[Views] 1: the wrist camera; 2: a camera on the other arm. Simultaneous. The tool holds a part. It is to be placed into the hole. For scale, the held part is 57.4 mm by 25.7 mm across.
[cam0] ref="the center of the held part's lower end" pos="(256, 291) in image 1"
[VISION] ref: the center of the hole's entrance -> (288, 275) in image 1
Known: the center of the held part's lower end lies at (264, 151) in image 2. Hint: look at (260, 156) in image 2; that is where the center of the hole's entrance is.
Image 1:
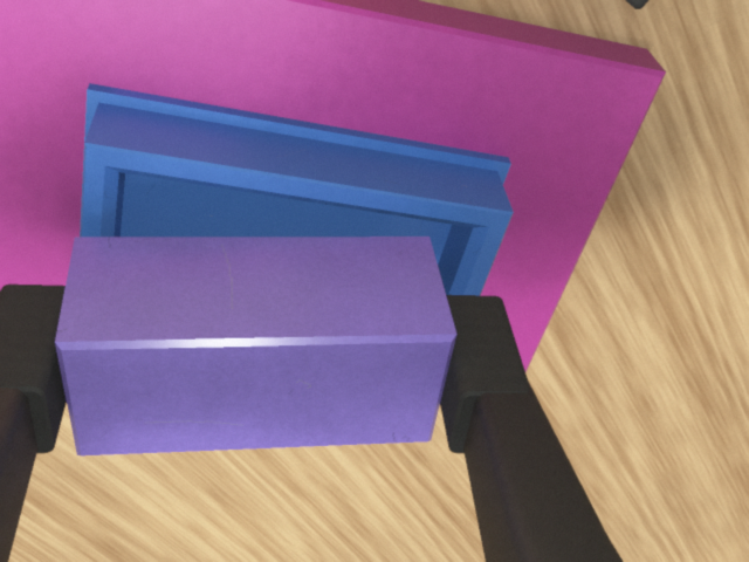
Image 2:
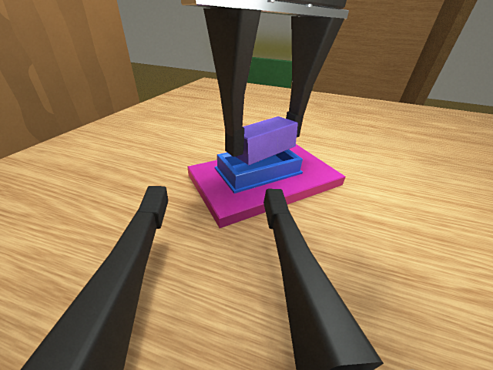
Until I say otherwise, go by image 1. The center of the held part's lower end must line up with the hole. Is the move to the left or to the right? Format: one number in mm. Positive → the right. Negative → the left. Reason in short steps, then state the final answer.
Leading end at (256, 291), hole at (288, 275)
Gap along the axis ≈ 3.7 mm
Pushed straight in, it lands at (257, 278)
Its miss has a component of 31.6 px to the left
Scale that way ≈ 5.68 px/mm
Offset = 31.6 / 5.68 = 5.6 mm
So: +5.6
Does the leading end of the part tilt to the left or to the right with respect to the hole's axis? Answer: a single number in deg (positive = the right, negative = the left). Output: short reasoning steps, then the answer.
Leading end at (256, 291)
20 mm back along its center line: (260, 377)
If it were straight, that would be at (254, 370)
The difference has a component of 6.6 px to the right
At about 6.46 px/mm, that's 6.6 / 6.46 = 1.0 mm
Its rear end leans asin(1.0 / 20) = 3° that way, so its leading end points to the left
So: -3
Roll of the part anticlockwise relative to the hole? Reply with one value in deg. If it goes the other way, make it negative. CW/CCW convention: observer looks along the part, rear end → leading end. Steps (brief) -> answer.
Across its leading end, its midline runs from (89, 292) to (413, 289)
Matched to the hole, that would run from (88, 275) to (409, 305)
So it's rolled about 8° anticlockwise
So: +8
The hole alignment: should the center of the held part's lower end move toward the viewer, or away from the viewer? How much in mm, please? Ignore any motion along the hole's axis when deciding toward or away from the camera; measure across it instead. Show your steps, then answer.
Image 1: leading end at (256, 291), hole at (288, 275)
Image 2: leading end at (264, 151), hole at (260, 156)
Let g be the gap along the axis, d the offset away from image 1's camera, and s the offset to the right in image 1
s ≈ -5.6 mm
In image 1 it looks 2.6 mm out along the axis: 0.61 g + 0.79 d + 0.02 s = 2.6
In image 2 it looks 5.3 mm out along the axis: 0.88 g + 0.35 d - 0.33 s = 5.3
Solving: g = 3.7 mm, d = 0.6 mm
So: toward, 0.6 mm
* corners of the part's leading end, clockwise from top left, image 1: (81, 237), (423, 237), (404, 336), (96, 342)
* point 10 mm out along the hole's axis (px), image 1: (289, 311)
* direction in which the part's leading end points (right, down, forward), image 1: [-0.13, -0.67, 0.73]
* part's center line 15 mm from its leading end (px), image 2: (264, 136)
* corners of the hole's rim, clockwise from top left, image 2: (224, 155), (277, 144), (295, 157), (238, 171)
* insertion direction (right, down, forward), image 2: [-0.05, 0.80, 0.59]
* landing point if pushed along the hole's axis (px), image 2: (264, 154)
